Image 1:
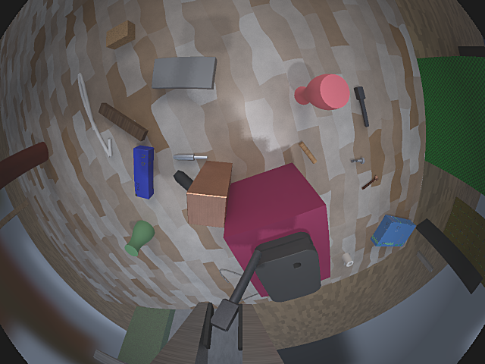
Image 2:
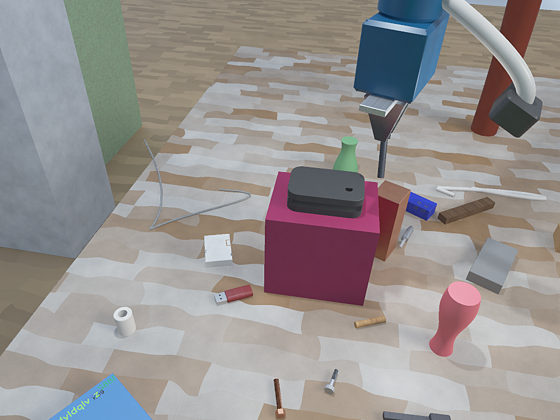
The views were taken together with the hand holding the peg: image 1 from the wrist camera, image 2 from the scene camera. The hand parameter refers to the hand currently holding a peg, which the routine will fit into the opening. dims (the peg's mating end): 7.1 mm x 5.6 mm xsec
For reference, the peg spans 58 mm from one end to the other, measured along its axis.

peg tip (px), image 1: (257, 252)
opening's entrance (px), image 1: (296, 265)
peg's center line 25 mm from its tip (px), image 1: (242, 282)
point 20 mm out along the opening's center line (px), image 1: (302, 285)
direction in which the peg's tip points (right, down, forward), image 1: [0.41, -0.55, 0.73]
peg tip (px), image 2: (380, 177)
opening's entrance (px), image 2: (349, 189)
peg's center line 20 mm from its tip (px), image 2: (382, 158)
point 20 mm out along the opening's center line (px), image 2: (351, 172)
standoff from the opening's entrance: 2.4 mm
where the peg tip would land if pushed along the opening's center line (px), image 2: (380, 179)
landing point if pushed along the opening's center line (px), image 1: (257, 249)
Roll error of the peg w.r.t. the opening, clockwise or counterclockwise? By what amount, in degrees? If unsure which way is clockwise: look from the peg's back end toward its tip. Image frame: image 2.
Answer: Hard to tell from this view: probably between 38° clockwise and 5° clockwise. A closer look or another angle would help.
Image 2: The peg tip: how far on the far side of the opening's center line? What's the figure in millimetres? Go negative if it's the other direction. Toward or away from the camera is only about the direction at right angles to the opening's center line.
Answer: +26.5
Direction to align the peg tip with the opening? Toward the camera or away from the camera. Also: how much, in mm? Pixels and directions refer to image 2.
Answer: toward, 26.5 mm
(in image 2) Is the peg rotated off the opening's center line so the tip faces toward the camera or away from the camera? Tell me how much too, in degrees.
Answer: toward, 27°
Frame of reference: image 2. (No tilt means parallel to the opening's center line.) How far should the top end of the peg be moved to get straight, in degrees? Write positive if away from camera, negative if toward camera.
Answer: -27°
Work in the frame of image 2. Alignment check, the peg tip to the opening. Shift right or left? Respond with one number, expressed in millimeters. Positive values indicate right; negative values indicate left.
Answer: -29.2
